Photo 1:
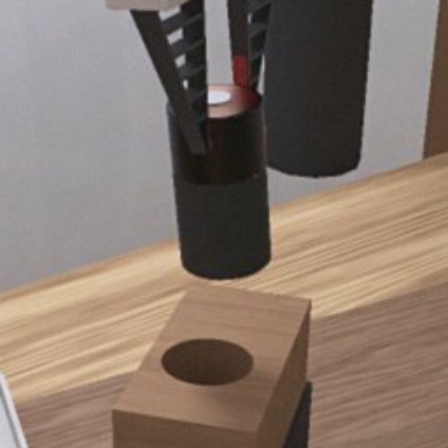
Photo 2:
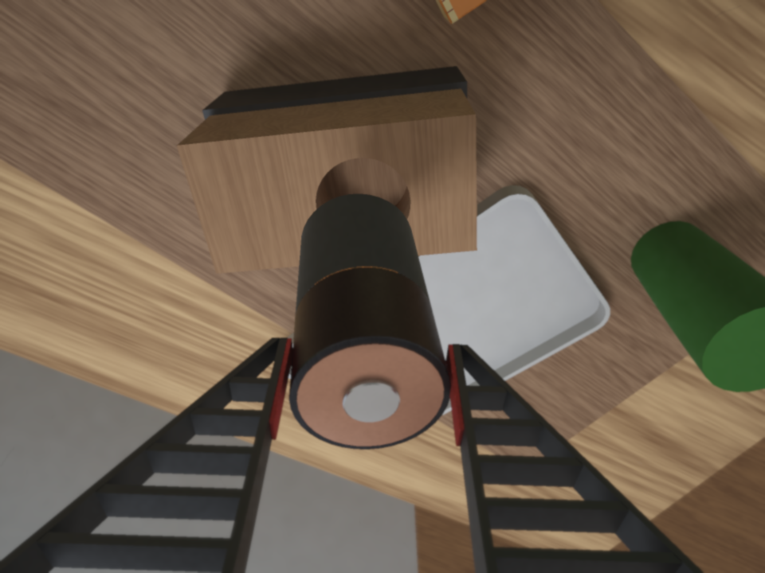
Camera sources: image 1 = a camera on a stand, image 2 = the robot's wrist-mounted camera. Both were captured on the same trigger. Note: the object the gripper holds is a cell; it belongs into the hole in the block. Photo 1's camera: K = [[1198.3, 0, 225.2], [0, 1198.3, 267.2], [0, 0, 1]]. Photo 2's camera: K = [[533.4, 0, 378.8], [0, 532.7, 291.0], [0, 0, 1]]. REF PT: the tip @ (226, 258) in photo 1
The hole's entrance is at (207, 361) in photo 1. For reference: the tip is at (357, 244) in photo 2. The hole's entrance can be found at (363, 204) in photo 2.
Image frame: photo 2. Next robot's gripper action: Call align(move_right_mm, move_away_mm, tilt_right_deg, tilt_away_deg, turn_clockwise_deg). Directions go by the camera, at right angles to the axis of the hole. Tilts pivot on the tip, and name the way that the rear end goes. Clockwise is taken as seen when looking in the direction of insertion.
align(0.7, 6.1, -5, -3, 0)

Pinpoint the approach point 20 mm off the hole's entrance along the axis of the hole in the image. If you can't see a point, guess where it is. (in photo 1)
(208, 315)

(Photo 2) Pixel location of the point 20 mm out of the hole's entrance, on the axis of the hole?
(361, 227)

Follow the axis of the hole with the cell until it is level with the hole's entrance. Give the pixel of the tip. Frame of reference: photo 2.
(362, 188)

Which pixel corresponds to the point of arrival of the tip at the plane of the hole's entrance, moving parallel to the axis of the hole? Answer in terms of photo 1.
(222, 364)

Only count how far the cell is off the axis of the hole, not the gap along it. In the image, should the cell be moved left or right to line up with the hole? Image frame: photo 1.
Left

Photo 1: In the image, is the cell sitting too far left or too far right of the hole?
Right
